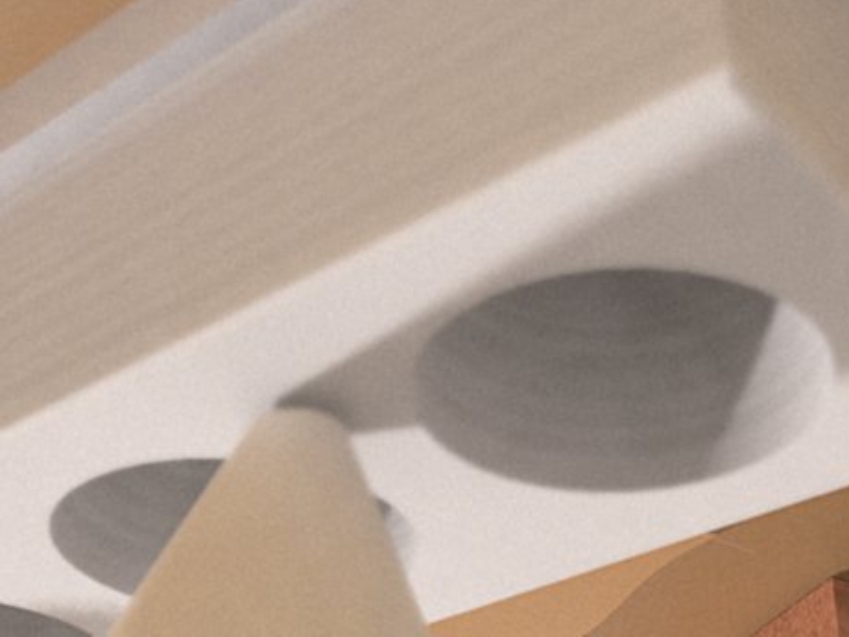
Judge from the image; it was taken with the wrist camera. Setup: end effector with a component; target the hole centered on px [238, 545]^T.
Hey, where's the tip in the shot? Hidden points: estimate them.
(298, 435)

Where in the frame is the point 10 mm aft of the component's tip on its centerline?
(281, 586)

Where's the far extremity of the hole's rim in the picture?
(230, 615)

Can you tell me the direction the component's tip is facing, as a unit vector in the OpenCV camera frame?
[-0.05, -0.75, 0.66]

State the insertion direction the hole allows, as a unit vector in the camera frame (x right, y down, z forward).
[-0.03, -0.77, 0.64]

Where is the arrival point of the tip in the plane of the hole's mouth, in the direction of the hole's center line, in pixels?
(300, 419)

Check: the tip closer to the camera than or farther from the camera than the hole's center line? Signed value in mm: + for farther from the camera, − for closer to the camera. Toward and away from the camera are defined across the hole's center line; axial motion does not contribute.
-19.0

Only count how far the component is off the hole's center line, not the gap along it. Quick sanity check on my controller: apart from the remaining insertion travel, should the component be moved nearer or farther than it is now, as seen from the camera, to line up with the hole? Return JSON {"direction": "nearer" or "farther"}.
{"direction": "farther"}

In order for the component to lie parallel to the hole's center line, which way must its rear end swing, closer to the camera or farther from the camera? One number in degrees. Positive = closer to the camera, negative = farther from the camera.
-2

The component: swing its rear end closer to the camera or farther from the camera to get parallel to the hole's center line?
farther

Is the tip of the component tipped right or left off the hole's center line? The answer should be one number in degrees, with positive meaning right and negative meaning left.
-1

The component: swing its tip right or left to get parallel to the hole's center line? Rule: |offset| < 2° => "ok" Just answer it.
ok
